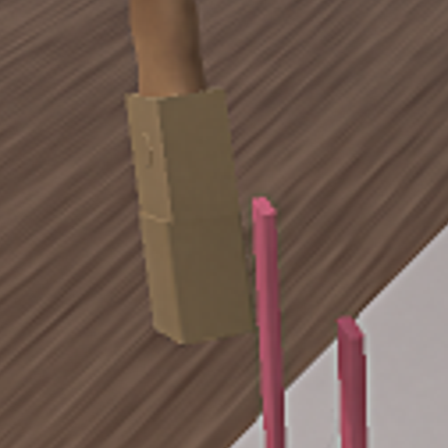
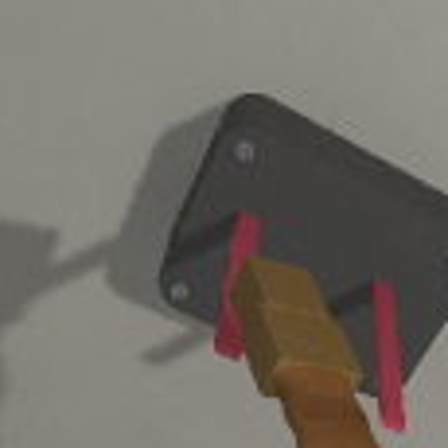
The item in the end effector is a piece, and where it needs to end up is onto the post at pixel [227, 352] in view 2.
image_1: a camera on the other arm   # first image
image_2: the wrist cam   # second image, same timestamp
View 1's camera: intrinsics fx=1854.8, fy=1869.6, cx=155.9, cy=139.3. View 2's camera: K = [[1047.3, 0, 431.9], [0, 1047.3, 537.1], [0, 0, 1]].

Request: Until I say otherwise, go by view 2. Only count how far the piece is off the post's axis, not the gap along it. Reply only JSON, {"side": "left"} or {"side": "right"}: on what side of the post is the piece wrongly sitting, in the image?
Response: {"side": "right"}
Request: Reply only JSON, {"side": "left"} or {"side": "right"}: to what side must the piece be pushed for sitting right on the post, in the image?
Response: {"side": "left"}
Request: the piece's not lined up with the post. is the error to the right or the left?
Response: to the right
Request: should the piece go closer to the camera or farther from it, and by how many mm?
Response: farther from the camera, 16 mm
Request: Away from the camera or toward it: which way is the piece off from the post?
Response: toward
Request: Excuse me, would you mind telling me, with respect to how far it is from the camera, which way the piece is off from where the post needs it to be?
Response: Too near the camera
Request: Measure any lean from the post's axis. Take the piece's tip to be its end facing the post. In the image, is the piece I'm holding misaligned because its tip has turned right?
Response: No
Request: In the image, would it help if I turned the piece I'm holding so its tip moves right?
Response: Yes
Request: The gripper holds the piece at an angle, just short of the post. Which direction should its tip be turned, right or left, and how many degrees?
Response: Right, 17.9 degrees
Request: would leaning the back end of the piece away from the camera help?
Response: no
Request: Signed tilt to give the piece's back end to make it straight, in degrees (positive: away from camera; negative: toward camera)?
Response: -6.8°
